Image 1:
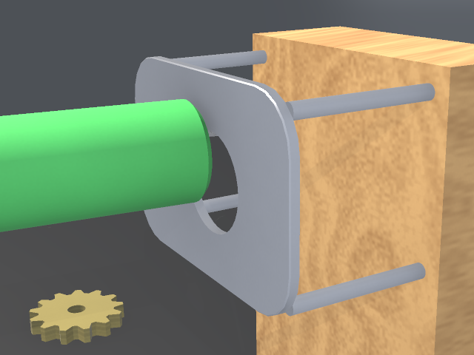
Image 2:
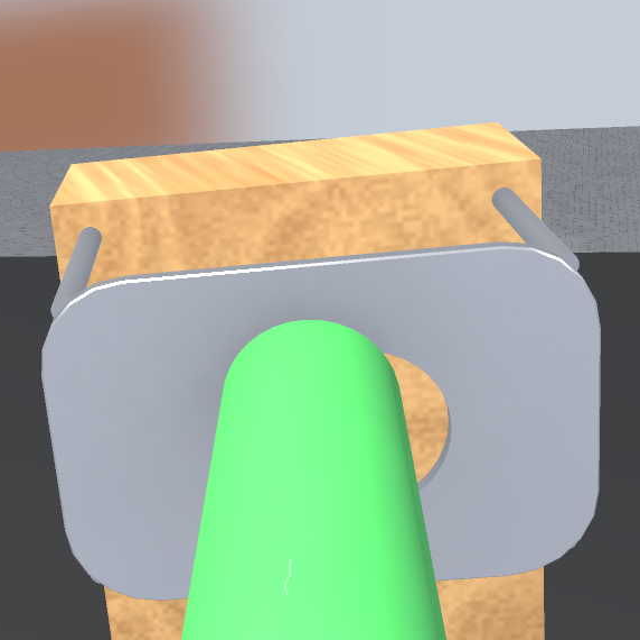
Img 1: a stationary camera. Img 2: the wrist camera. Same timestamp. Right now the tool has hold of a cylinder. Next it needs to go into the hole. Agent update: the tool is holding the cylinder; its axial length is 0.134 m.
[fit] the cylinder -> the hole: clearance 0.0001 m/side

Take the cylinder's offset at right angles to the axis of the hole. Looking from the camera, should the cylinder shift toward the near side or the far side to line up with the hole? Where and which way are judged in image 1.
Near side
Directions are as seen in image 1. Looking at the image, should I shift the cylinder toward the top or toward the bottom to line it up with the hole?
Shift it toward the bottom of the image.
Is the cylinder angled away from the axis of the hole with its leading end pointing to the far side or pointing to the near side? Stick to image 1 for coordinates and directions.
Near side
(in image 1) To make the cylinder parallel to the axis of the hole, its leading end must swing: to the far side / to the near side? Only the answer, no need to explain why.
Far side
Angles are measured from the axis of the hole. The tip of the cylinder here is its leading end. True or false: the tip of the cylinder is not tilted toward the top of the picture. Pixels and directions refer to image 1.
True
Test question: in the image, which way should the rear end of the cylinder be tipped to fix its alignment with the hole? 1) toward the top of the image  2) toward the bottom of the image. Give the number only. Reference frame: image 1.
2
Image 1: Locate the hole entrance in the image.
[211, 182]
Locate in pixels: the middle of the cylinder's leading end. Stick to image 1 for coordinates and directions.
[193, 150]
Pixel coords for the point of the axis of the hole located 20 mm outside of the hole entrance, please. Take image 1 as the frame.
[150, 193]
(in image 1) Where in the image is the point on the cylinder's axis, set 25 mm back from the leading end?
[115, 159]
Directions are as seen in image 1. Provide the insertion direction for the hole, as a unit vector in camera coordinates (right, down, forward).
[0.87, -0.16, 0.47]
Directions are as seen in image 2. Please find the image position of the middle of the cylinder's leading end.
[310, 399]
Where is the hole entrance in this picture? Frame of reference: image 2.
[362, 433]
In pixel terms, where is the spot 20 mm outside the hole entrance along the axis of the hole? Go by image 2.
[376, 484]
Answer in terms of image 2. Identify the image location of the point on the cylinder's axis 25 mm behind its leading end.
[311, 461]
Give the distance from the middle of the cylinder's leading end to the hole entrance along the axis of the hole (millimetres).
1.1
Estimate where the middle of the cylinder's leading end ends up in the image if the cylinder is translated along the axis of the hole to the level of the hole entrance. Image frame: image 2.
[310, 396]
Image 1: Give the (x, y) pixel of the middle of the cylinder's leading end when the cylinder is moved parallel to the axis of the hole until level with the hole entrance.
[197, 149]
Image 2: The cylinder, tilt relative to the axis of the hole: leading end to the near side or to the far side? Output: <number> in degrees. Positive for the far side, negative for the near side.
1
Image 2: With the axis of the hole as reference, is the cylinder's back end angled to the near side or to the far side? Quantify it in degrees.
1° to the near side
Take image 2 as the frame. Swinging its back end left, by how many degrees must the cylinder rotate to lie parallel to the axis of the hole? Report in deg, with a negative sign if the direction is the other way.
-4
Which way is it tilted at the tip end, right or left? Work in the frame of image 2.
right
